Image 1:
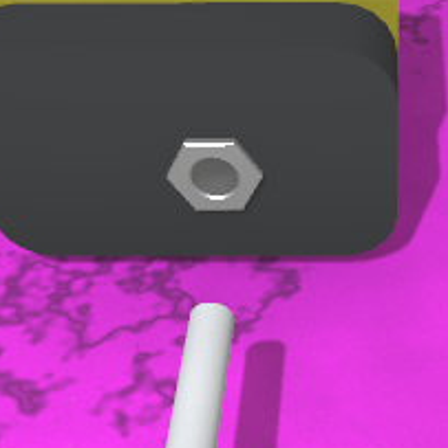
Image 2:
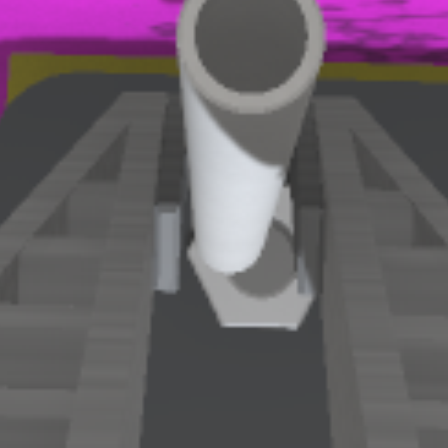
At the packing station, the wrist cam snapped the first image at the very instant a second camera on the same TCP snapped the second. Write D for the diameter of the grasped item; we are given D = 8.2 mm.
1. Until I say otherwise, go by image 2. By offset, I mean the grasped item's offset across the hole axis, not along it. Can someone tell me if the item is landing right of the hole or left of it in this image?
It's landing left of it.

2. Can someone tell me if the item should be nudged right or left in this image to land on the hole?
It should be nudged right.

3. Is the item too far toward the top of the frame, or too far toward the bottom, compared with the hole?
Too far toward the bottom
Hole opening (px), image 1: (214, 178)
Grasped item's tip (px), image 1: (212, 318)
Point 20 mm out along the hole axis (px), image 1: (203, 239)
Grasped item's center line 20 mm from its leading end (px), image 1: (199, 400)
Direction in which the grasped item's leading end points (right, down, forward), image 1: [0.00, -0.73, 0.68]
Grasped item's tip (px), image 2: (229, 234)
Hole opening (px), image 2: (261, 254)
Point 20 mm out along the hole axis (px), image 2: (264, 242)
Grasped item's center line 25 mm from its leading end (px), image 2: (232, 212)
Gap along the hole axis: 44.0 mm
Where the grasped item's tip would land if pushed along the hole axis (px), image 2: (227, 262)
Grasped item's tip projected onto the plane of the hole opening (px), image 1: (235, 174)
